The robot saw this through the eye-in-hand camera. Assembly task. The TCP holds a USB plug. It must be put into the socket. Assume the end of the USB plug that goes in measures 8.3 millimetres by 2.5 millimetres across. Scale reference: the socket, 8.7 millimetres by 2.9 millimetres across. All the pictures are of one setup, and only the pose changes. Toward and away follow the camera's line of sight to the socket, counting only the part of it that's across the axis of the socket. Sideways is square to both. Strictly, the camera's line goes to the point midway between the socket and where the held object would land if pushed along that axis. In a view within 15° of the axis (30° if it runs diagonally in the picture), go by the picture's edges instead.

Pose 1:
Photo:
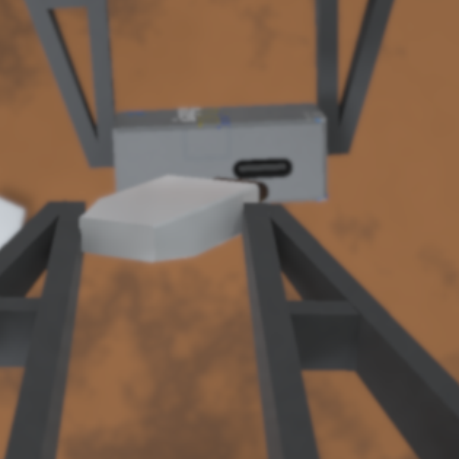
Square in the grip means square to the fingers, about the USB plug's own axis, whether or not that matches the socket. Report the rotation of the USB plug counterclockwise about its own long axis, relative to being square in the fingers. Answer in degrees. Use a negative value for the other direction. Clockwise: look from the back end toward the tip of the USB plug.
2
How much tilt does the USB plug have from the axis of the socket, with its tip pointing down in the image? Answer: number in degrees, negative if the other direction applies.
0
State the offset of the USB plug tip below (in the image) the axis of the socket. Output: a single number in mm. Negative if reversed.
-2
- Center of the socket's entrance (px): [262, 168]
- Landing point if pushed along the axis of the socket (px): [231, 153]

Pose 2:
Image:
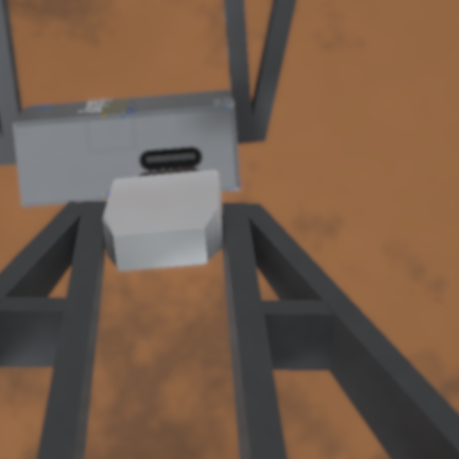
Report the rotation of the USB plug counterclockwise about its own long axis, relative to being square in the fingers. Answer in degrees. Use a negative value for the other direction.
7
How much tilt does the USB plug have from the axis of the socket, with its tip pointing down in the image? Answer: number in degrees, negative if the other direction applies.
-4
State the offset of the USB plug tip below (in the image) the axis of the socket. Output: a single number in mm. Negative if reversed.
0
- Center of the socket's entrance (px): [170, 158]
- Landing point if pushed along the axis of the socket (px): [170, 158]

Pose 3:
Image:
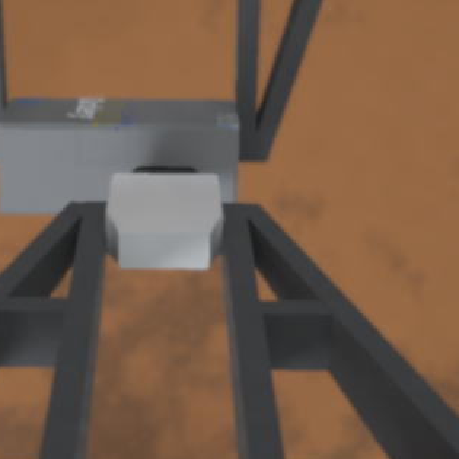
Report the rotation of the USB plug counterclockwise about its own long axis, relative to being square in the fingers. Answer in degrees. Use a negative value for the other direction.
0
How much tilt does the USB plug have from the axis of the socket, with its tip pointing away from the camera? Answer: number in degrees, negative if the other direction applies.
0
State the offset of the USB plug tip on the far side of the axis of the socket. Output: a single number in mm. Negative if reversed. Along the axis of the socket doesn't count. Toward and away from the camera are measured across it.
0
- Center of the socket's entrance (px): [164, 177]
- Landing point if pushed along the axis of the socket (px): [164, 177]

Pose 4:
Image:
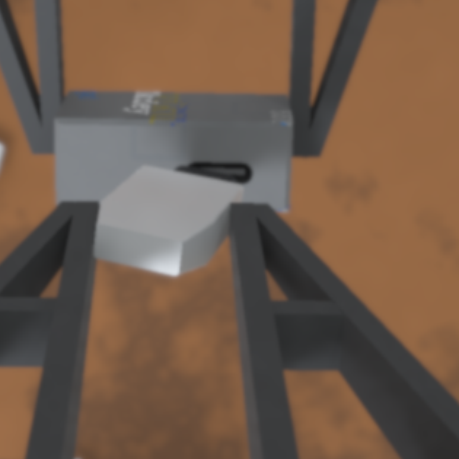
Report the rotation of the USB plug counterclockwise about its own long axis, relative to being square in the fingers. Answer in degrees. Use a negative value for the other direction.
-6
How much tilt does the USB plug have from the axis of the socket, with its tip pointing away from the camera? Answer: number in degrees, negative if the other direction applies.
1
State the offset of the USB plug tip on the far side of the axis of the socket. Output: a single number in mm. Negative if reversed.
0
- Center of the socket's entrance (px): [218, 173]
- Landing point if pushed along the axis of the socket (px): [205, 170]

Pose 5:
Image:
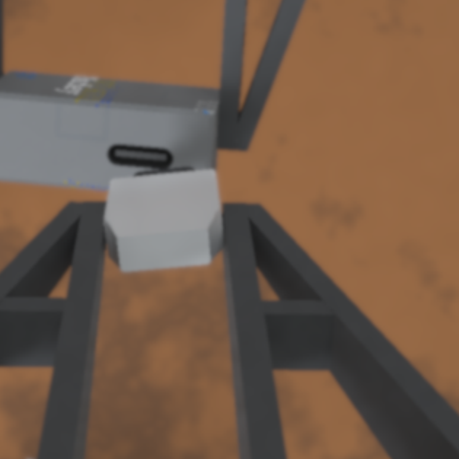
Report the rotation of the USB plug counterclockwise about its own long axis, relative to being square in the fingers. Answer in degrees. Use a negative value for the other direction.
6
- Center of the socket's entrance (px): [140, 156]
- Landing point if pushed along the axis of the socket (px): [168, 168]

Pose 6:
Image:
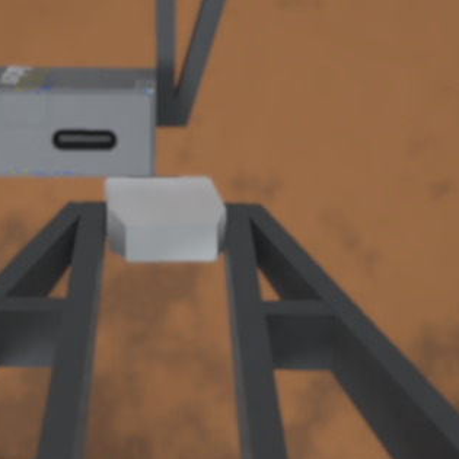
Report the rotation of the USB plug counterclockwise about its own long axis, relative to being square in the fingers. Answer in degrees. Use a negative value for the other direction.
0
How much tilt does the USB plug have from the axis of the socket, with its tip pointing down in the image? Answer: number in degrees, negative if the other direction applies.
4
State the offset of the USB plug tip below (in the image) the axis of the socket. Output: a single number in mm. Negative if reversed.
4
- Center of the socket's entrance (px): [84, 140]
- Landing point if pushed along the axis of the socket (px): [154, 169]

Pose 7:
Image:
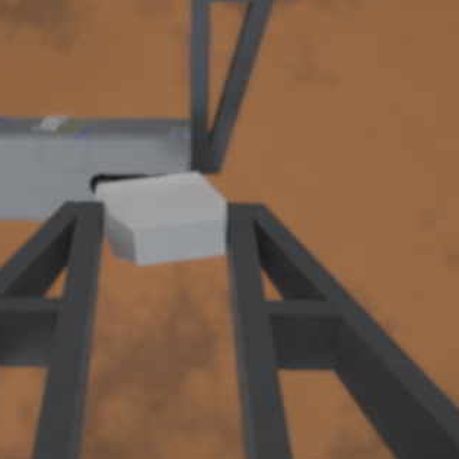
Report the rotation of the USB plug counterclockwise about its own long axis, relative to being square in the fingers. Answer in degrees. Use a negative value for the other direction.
6
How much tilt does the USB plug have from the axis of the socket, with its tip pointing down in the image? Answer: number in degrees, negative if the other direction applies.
-1
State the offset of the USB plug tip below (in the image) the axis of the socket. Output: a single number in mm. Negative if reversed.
-2
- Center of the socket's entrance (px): [121, 184]
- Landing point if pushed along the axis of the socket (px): [142, 170]

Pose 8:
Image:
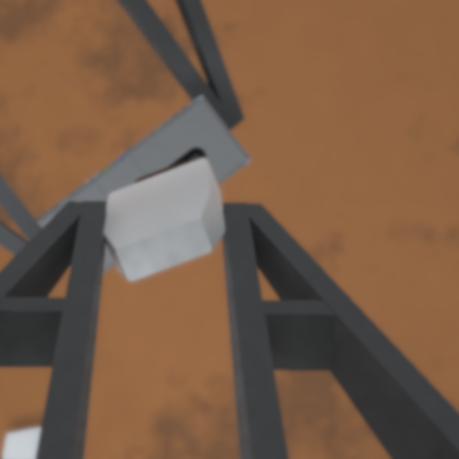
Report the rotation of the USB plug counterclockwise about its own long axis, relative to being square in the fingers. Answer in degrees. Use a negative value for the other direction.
22
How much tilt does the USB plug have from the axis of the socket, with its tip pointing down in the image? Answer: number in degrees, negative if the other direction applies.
-17
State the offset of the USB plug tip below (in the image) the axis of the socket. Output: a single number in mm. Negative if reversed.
2
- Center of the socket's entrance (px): [180, 169]
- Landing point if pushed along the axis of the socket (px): [147, 181]
